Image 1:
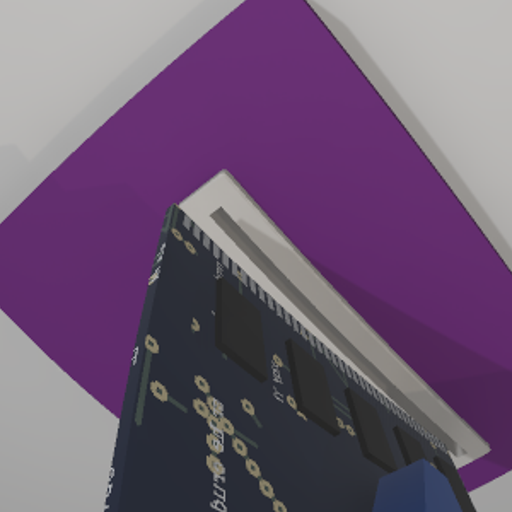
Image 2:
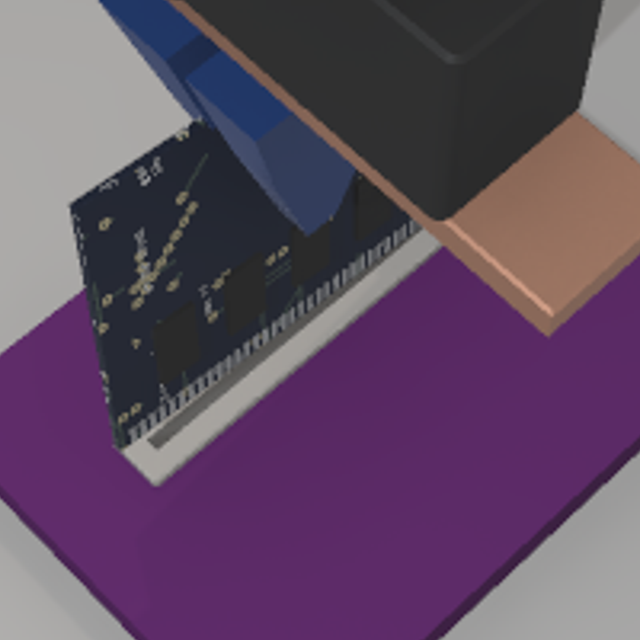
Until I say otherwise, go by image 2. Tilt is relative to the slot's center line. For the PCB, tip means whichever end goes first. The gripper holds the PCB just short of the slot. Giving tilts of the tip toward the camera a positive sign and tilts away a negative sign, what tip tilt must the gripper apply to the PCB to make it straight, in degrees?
-9°
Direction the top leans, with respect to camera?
Away from the camera.
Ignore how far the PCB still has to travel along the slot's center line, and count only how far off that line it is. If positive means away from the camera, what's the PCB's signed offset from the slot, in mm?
-5.5 mm
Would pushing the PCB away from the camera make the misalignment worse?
No
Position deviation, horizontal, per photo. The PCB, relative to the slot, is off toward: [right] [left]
Left
